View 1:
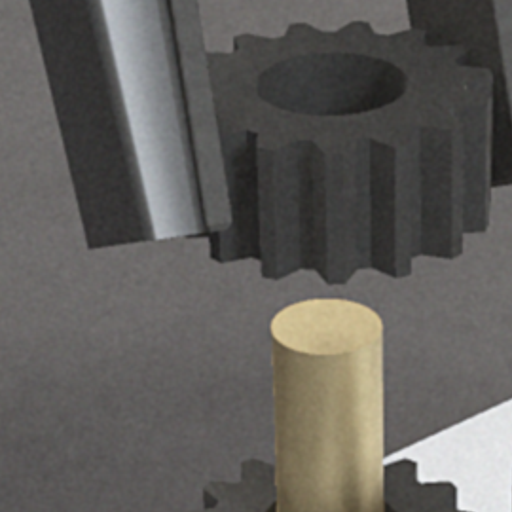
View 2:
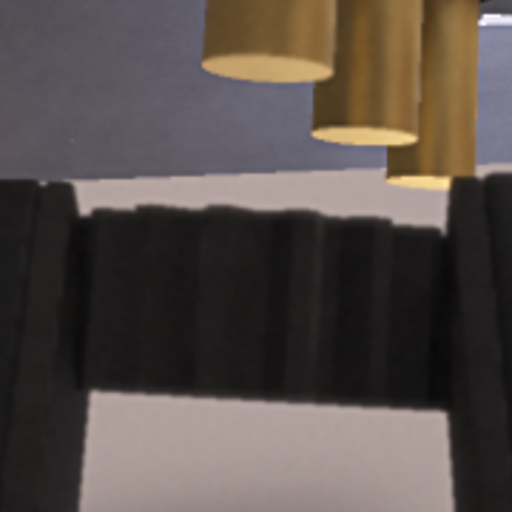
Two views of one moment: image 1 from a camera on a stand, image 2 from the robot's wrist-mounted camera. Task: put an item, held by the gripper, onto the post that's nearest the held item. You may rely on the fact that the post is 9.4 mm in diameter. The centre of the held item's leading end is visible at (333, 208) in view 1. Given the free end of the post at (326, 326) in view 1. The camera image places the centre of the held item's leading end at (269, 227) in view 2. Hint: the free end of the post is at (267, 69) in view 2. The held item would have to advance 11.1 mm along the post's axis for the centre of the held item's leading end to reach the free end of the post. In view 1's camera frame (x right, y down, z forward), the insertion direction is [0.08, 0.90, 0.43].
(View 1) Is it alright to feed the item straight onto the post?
Yes. It's lined up and straight, so push it straight on.
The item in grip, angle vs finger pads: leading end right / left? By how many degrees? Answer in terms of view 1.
Right, 4 degrees
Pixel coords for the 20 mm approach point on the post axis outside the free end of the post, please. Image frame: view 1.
(322, 114)
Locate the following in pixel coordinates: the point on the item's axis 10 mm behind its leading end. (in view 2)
(259, 377)
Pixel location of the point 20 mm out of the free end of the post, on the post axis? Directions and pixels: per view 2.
(248, 359)
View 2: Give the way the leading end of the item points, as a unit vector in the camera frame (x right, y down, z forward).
[0.06, -0.96, 0.29]
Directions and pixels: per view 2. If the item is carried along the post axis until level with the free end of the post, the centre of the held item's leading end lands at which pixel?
(279, 69)
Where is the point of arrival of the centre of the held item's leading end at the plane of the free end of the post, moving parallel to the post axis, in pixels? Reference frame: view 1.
(335, 324)
